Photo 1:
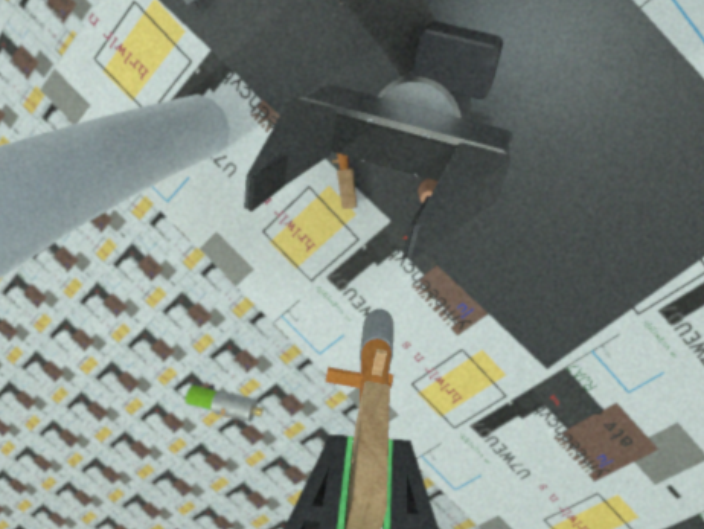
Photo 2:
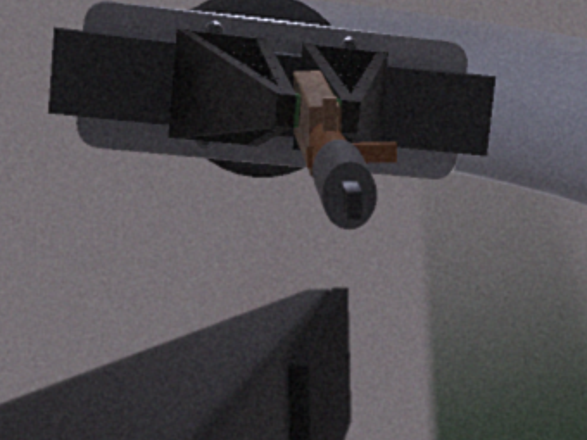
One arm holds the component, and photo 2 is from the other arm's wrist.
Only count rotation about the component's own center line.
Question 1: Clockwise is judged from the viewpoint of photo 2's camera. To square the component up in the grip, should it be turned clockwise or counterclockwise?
clockwise
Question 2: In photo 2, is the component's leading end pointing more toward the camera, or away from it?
toward
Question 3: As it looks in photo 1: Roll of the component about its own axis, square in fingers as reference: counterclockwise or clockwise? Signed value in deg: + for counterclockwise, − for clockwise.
-7
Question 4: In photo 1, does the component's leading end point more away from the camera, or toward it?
away
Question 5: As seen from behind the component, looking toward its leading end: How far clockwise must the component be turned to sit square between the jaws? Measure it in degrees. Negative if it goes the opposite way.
-7
